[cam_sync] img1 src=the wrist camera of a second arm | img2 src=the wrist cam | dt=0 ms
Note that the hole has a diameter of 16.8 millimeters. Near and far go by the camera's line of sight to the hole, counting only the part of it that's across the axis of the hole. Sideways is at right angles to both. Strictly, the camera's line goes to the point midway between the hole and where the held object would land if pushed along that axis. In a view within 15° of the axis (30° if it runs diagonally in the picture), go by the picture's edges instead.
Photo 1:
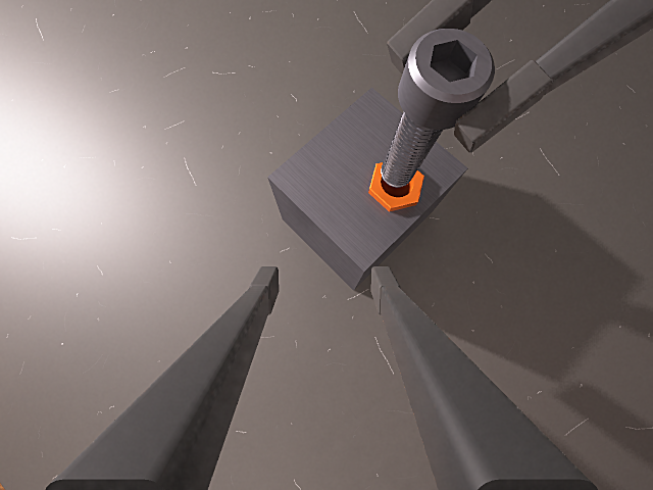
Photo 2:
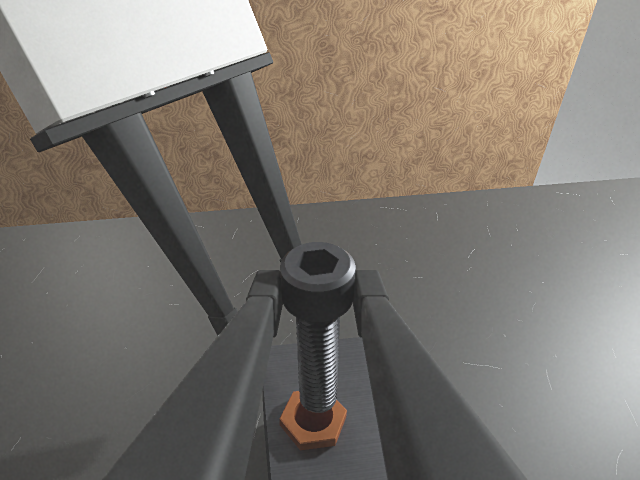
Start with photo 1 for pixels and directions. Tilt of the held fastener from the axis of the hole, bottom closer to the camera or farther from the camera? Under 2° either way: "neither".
neither
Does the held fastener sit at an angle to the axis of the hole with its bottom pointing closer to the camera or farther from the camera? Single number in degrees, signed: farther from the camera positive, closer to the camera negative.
1
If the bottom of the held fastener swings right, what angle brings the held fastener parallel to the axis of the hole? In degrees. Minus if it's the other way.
2
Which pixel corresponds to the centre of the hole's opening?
x=397, y=182
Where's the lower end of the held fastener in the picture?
x=396, y=172
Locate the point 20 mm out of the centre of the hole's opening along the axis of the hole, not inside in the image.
x=405, y=163
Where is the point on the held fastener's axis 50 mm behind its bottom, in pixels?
x=428, y=110
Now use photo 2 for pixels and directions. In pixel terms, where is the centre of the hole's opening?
x=313, y=414
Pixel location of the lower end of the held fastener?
x=318, y=397
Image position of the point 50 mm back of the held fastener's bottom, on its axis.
x=317, y=312
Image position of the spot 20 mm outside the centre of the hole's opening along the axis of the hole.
x=315, y=384
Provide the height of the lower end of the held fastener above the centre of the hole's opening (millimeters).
10 mm
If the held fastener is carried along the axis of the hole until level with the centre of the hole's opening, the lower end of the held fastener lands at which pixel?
x=317, y=411
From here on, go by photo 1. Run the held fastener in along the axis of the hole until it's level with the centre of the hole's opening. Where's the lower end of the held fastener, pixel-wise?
x=393, y=181
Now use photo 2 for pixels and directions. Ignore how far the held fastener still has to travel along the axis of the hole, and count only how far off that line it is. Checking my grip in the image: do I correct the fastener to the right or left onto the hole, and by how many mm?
Left, 2 mm
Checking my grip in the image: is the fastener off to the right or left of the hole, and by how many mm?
Right, 2 mm
